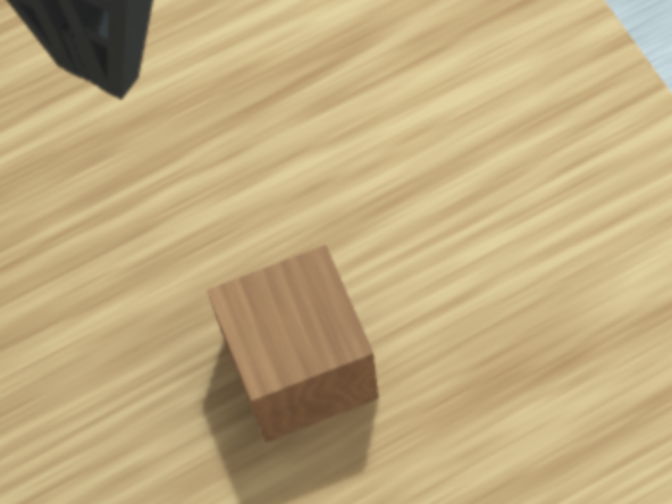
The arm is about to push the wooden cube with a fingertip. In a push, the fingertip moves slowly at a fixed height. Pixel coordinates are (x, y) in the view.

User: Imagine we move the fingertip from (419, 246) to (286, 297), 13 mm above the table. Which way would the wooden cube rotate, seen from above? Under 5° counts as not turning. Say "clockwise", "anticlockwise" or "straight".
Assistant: anticlockwise
